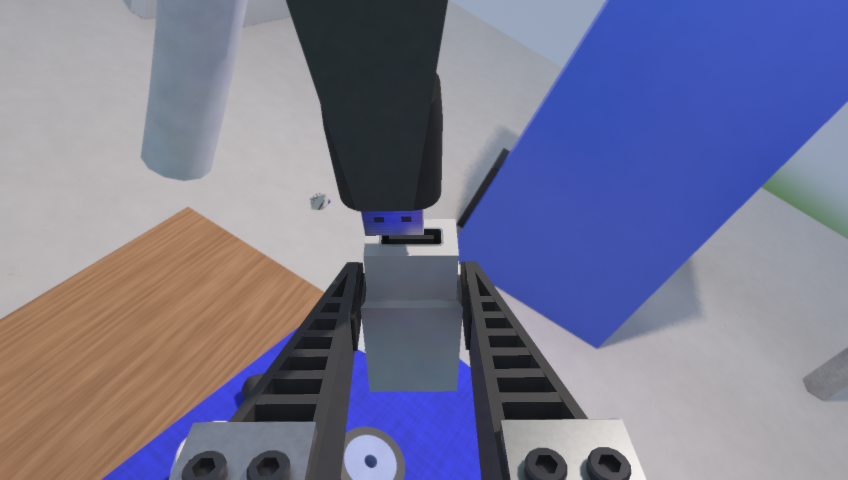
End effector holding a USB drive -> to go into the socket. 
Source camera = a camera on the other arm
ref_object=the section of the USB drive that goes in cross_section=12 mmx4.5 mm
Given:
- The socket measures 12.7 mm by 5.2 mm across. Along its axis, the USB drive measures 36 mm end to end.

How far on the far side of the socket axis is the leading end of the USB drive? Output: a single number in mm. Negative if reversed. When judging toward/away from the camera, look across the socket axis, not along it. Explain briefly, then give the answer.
Tip at [394, 227], socket at [411, 236]
Gap along the axis ≈ 4.0 mm
Pushed straight in, it lands at [395, 241]
Its miss has a component of 4.5 px nearer to the camera
Scale that way ≈ 3.07 px/mm
Offset = 4.5 / 3.07 = 1.5 mm
Final answer: -1.5
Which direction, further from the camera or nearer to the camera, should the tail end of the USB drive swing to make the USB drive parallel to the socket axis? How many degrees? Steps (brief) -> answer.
Tip at [394, 227]
10 mm back along its center line: [391, 196]
If it were straight, that would be at [393, 186]
The difference has a component of 8.2 px nearer to the camera
At about 3.03 px/mm, that's 8.2 / 3.03 = 2.7 mm
Its tail end leans asin(2.7 / 10) = 16° that way, so its tip points further from the camera
Final answer: 16° further
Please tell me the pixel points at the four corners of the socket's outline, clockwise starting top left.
[382, 229], [440, 228], [441, 244], [380, 244]
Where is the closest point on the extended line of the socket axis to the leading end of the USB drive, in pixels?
[411, 222]
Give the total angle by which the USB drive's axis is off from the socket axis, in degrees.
16
